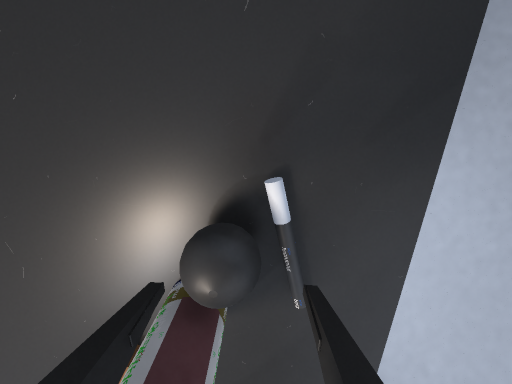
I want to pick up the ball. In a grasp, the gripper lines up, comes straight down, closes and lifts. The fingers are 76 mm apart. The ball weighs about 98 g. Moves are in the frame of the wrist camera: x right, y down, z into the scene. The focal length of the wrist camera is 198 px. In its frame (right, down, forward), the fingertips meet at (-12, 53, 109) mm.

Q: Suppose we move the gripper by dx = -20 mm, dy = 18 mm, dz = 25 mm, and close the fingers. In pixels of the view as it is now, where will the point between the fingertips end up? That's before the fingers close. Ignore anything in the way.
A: (208, 296)

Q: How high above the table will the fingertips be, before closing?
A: 71 mm

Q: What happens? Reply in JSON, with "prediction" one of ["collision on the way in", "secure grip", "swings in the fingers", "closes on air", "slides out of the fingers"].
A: {"prediction": "closes on air"}
